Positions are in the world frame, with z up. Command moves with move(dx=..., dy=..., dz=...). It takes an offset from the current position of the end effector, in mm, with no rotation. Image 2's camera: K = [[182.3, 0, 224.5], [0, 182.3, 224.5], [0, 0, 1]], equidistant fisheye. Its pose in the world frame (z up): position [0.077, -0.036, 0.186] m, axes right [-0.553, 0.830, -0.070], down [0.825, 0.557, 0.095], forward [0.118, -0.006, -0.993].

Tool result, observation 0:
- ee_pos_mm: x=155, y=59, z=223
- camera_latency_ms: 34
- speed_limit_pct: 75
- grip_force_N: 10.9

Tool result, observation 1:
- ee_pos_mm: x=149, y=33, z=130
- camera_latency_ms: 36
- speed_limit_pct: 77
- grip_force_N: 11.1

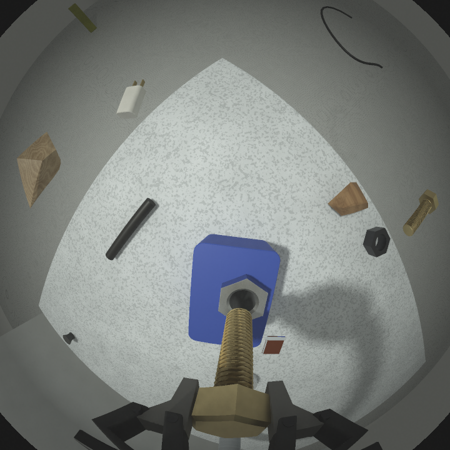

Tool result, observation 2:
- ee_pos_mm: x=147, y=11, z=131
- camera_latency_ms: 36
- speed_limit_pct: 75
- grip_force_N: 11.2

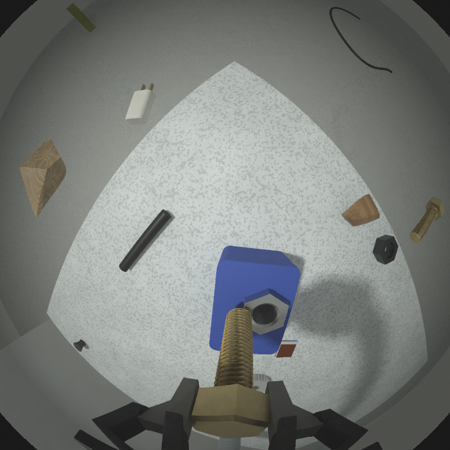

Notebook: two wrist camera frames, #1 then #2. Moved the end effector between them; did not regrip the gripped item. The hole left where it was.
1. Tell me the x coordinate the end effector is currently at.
147 mm
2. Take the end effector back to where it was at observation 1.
move(dx=2, dy=22, dz=-1)
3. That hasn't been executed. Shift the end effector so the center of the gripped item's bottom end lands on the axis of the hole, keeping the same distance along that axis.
move(dx=-10, dy=18, dz=0)
